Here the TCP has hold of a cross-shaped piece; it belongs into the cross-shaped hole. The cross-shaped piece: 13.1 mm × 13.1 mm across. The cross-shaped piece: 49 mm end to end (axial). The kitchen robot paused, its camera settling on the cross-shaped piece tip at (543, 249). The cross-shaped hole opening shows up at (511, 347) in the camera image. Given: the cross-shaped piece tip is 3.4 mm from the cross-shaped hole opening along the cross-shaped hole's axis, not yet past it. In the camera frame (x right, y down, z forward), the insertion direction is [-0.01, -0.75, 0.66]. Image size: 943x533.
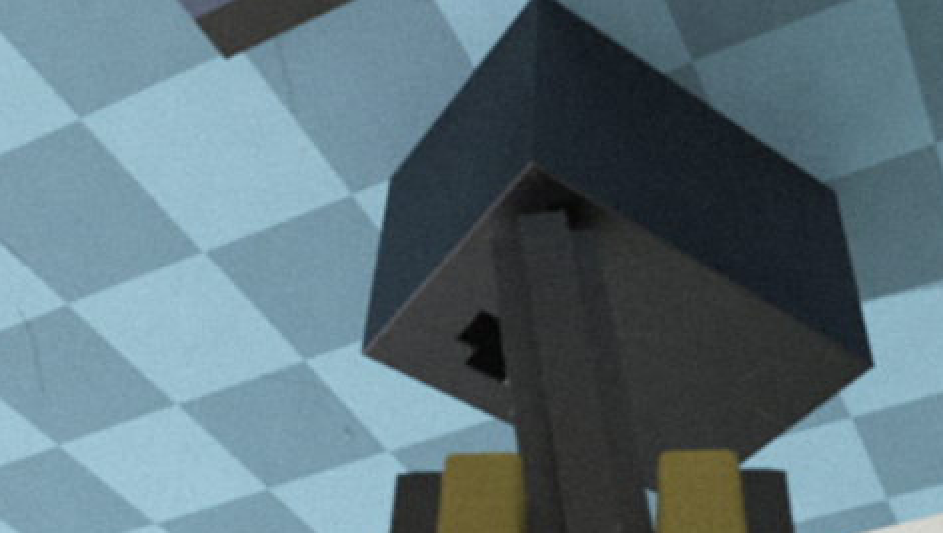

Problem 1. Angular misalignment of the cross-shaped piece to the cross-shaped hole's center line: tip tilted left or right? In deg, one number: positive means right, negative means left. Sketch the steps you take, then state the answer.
Tip at (543, 249)
30 mm back along its center line: (575, 443)
If it were straight, that would be at (538, 429)
The difference has a component of 38.0 px right
At about 8.91 px/mm, that's 38.0 / 8.91 = 4.3 mm
Its tail end leans asin(4.3 / 30) = 8° that way, so its tip points left
=> -8
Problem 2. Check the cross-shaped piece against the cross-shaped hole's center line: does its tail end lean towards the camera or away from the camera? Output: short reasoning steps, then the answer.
Tip at (543, 249)
30 mm back along its center line: (575, 443)
If it were straight, that would be at (538, 429)
The difference has a component of 15.8 px away from the camera
At about 5.72 px/mm, that's 15.8 / 5.72 = 2.8 mm
Its tail end leans asin(2.8 / 30) = 5° that way, so its tip points towards the camera
=> Away
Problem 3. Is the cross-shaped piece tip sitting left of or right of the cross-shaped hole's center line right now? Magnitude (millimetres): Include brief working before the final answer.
Tip at (543, 249), cross-shaped hole at (511, 347)
Gap along the axis ≈ 3.4 mm
Pushed straight in, it lands at (544, 232)
Its miss has a component of 27.6 px right
Scale that way ≈ 7.36 px/mm
Offset = 27.6 / 7.36 = 3.8 mm
=> Right, 3.8 mm
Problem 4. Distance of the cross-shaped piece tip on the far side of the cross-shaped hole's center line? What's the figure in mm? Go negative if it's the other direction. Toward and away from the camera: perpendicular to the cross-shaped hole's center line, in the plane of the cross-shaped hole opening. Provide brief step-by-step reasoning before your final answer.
Tip at (543, 249), cross-shaped hole at (511, 347)
Gap along the axis ≈ 3.4 mm
Pushed straight in, it lands at (544, 232)
Its miss has a component of 116.0 px towards the camera
Scale that way ≈ 5.37 px/mm
Offset = 116.0 / 5.37 = 21.6 mm
=> -21.6
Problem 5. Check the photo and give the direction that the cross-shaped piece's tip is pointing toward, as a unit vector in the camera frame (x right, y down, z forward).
[-0.15, -0.81, 0.57]
